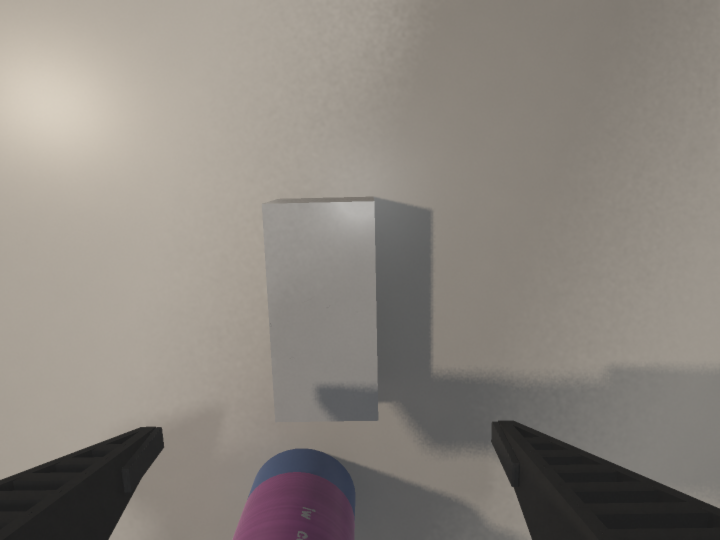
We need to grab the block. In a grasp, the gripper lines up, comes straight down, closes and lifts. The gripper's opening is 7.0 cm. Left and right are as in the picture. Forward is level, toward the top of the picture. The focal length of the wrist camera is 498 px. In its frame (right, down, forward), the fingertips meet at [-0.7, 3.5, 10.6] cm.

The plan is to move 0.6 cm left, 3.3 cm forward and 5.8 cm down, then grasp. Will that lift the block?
Yes
